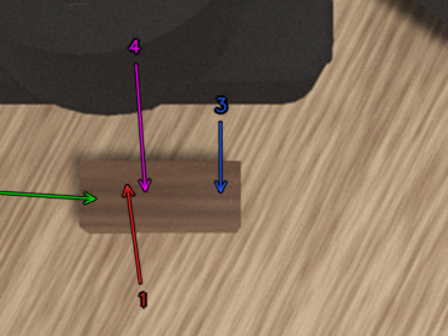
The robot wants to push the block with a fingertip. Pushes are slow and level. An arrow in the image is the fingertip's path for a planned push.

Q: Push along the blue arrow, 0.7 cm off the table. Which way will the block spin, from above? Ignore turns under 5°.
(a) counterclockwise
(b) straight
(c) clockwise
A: c
